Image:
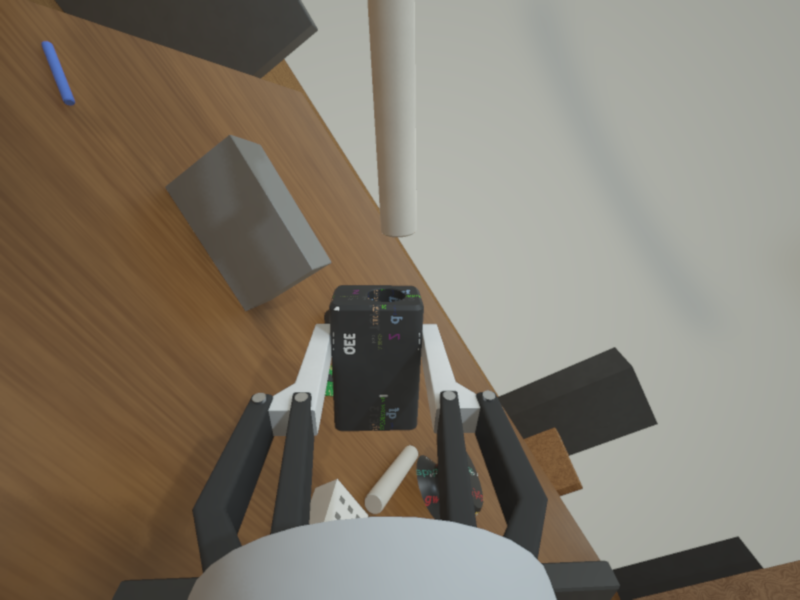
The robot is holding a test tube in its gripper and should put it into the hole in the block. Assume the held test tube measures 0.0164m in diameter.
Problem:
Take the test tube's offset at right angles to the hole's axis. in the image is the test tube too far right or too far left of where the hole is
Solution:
too far right
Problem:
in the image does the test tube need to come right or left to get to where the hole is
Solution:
left
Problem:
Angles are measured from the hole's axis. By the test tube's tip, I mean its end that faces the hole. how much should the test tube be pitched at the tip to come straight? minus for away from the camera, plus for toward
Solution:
+9°
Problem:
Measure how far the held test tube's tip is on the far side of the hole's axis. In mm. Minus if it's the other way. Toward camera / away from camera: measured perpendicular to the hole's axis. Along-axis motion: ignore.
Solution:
-1
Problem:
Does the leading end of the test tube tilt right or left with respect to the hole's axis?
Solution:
right
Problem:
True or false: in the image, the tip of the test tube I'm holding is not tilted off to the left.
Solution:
True
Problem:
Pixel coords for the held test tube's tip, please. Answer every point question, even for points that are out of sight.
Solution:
(398, 231)
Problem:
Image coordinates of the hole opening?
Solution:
(386, 294)
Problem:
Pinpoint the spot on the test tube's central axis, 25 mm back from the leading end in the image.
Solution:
(396, 175)
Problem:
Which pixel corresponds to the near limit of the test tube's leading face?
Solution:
(399, 237)
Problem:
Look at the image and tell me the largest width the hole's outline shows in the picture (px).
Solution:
39
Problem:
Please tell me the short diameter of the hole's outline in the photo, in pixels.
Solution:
13
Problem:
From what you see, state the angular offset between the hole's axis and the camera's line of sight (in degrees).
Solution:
70
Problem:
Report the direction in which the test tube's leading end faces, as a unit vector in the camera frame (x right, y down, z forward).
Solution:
[0.03, 0.87, 0.50]
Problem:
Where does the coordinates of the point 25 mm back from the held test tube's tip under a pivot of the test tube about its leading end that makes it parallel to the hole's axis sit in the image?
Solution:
(400, 174)
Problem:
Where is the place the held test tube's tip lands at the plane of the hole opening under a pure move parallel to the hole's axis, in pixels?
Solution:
(397, 295)
